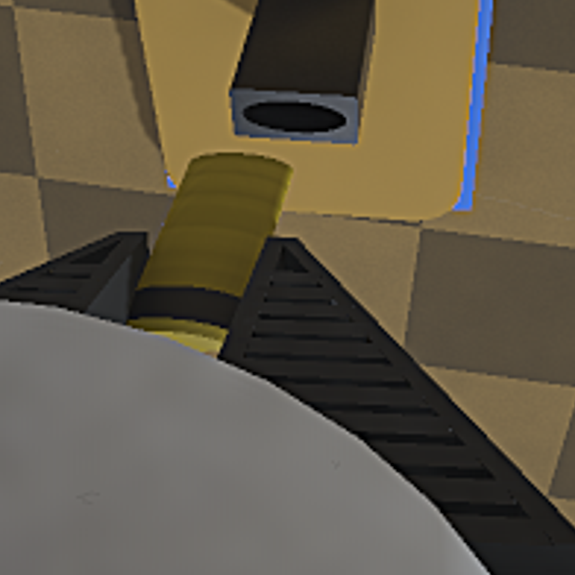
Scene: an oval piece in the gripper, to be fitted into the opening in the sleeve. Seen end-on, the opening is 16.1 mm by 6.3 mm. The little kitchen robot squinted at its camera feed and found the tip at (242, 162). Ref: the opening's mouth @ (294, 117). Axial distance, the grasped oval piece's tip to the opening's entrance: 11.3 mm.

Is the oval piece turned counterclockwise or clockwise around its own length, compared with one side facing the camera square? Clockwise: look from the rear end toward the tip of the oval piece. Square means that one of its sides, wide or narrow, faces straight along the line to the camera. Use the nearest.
Counterclockwise
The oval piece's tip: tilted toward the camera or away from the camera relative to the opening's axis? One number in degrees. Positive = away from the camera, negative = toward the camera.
-1
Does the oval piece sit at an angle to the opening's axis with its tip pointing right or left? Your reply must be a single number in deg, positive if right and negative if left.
4
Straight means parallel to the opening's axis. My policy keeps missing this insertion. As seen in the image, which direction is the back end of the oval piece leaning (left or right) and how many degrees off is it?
Left, 4 degrees
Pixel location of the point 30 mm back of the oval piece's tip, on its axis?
(180, 330)
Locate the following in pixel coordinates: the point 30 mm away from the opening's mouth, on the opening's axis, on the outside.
(258, 269)
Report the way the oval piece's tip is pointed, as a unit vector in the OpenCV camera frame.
[0.19, -0.67, 0.72]
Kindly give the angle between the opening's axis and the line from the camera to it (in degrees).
42°
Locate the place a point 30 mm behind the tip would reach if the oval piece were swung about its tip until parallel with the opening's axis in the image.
(195, 332)
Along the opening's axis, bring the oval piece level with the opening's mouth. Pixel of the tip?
(256, 111)
